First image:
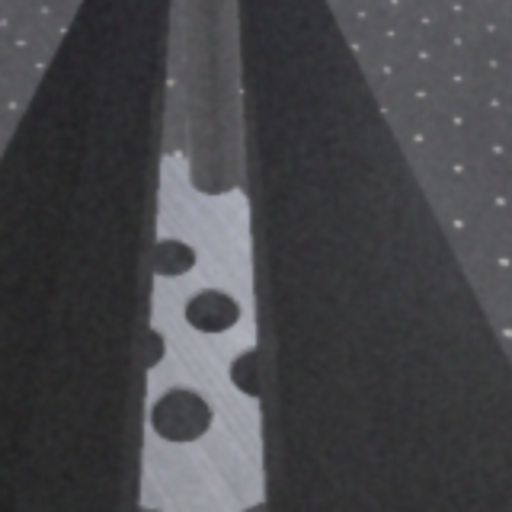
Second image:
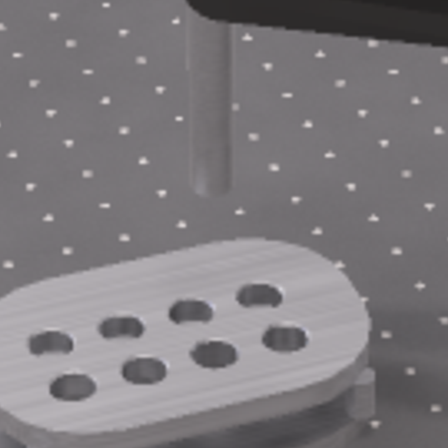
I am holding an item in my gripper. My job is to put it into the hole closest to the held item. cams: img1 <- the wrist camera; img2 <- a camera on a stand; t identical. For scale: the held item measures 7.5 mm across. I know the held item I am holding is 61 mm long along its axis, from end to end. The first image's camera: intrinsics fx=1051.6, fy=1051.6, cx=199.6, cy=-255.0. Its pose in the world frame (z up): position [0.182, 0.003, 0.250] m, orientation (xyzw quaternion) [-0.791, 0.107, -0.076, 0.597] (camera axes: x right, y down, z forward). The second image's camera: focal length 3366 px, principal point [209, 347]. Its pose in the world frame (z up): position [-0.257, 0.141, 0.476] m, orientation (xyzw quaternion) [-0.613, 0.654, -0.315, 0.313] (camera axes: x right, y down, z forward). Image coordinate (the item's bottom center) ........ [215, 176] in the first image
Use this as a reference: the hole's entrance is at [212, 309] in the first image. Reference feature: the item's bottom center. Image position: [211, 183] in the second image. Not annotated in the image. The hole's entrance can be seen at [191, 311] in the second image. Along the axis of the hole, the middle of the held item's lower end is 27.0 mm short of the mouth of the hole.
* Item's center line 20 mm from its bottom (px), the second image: [210, 86]
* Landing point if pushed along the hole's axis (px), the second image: [215, 312]
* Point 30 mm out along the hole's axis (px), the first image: [211, 138]
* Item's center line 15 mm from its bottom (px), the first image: [211, 84]
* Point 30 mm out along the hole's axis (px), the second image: [186, 168]
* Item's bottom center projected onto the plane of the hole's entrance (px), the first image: [215, 332]
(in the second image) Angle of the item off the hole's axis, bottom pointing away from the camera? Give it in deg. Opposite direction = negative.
2
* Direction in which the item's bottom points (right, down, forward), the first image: [0.03, 0.95, 0.30]
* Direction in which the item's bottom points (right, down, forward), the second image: [0.01, 0.78, 0.63]
